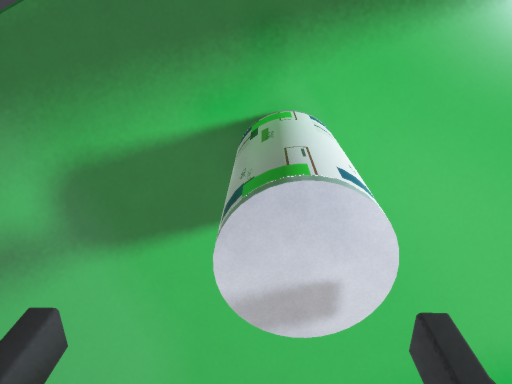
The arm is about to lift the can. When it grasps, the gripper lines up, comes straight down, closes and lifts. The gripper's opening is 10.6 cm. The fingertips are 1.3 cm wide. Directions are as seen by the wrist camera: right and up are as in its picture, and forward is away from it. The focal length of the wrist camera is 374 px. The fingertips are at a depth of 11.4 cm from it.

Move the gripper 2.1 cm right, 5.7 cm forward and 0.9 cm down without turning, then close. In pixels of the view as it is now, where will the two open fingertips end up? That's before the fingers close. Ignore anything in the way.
(172, 303) and (404, 306)

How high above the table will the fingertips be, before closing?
9.7 cm

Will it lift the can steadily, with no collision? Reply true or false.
false

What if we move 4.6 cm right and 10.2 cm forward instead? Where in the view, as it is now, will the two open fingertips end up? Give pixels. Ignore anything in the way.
(233, 264) and (418, 266)

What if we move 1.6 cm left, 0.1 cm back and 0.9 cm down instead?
(10, 356) and (359, 361)

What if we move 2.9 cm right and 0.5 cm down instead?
(160, 344) and (509, 350)

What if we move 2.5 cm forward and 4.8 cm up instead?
(99, 175) and (383, 177)

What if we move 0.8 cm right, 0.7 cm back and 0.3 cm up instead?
(81, 326) and (451, 332)
